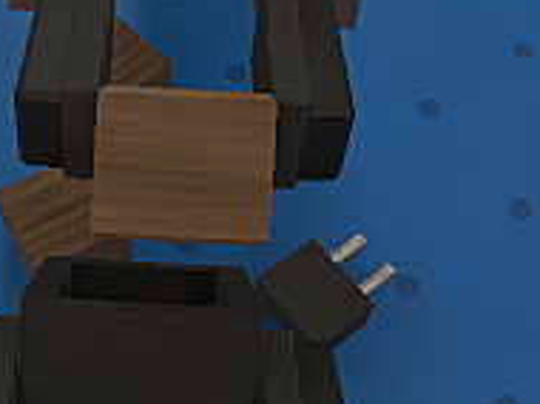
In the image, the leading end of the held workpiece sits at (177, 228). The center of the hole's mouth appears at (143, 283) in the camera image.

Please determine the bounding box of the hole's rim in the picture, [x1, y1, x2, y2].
[56, 262, 229, 306]

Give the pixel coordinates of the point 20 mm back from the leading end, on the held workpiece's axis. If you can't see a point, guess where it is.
(184, 109)

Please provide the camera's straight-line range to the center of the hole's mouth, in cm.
16.1 cm

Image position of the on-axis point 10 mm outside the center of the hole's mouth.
(146, 228)

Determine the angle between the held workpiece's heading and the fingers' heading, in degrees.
49 degrees

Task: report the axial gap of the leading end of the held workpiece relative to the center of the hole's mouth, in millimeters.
11.7 mm

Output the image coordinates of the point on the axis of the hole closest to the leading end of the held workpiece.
(147, 219)

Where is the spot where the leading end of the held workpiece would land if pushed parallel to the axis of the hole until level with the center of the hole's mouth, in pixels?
(173, 296)
